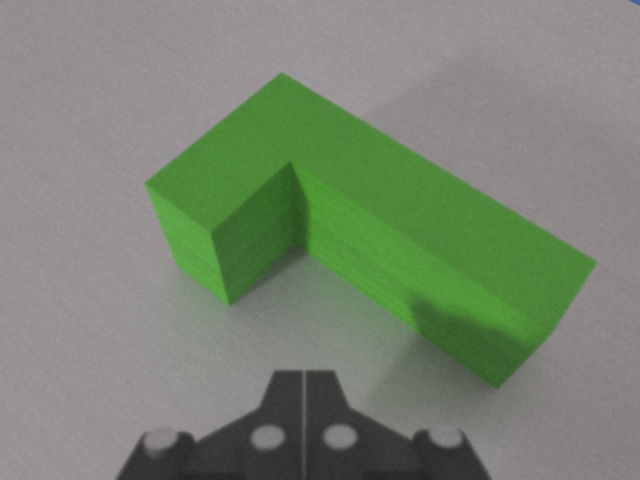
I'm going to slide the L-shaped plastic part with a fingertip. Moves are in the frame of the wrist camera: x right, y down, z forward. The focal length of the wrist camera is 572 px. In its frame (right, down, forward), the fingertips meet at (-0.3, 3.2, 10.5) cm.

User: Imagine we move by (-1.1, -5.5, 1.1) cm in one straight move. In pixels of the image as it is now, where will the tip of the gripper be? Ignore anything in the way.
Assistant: (252, 127)

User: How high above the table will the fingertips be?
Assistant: 3.8 cm

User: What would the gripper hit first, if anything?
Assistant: The L-shaped plastic part

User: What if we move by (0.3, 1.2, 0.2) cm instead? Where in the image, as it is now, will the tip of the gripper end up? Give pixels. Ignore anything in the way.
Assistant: (323, 474)
